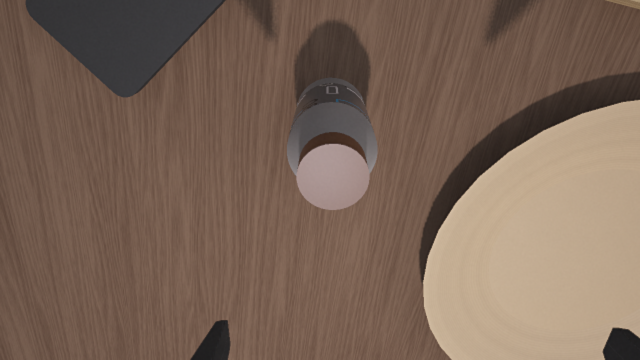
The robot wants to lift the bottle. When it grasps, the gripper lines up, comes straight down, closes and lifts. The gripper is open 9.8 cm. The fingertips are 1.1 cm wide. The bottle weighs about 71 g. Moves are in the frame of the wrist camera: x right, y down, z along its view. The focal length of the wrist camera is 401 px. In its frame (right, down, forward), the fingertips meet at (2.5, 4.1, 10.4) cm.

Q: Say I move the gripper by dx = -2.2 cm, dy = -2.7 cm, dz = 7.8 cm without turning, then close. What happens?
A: The fingers miss it, and close on air.

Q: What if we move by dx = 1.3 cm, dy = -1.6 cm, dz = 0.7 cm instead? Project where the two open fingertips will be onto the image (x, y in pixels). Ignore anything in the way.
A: (280, 263) and (633, 269)

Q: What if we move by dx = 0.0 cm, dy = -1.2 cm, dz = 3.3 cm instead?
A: (251, 261) and (537, 266)

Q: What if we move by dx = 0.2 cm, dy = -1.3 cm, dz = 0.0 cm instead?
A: (236, 283) and (614, 290)

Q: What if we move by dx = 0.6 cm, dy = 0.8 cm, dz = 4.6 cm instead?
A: (273, 308) and (535, 313)

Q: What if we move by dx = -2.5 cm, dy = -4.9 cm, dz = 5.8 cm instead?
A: (200, 156) and (442, 160)

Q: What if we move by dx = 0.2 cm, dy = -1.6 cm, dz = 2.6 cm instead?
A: (254, 252) and (557, 257)
